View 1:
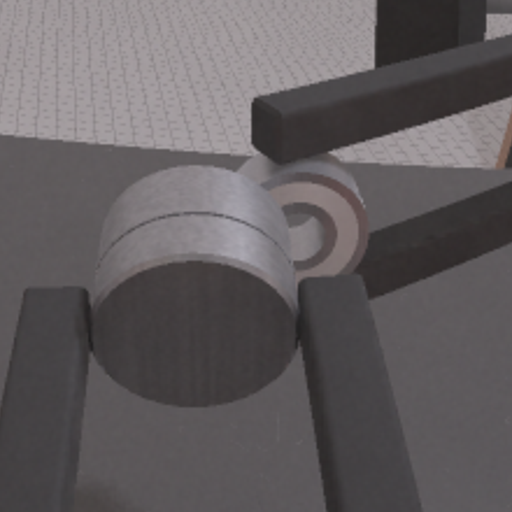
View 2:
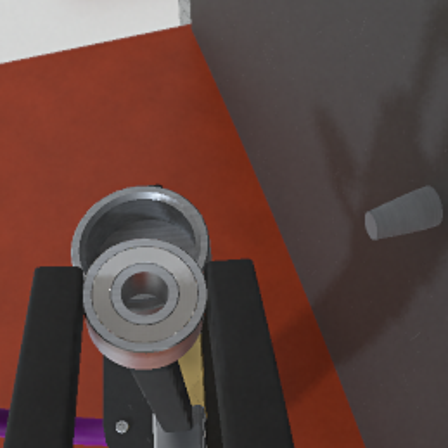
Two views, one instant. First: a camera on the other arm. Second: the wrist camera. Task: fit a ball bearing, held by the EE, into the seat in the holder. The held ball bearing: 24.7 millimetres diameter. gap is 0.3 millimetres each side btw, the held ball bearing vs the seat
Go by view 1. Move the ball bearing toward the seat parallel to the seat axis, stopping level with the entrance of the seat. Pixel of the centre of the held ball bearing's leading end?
(298, 243)
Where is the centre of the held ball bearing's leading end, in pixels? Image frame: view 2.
(144, 314)
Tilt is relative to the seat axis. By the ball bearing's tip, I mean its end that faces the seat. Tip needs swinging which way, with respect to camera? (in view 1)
Away from the camera.
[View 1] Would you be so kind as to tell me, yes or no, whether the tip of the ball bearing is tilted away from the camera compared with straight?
No
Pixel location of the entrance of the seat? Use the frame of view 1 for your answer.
(195, 242)
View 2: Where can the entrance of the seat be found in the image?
(139, 245)
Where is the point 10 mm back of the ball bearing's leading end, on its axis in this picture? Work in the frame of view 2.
(144, 297)
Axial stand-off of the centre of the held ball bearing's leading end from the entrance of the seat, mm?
1.7 mm
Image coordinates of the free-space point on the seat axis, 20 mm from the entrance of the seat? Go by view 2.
(125, 203)
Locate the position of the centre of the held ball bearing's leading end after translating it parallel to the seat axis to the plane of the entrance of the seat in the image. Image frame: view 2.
(145, 316)
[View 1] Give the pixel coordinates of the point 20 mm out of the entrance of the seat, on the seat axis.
(196, 178)
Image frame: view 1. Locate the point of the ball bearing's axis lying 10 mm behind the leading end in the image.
(292, 210)
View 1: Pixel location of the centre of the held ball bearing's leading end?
(297, 237)
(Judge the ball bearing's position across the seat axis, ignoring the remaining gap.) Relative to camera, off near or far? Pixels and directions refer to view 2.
Near
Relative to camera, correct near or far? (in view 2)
Far
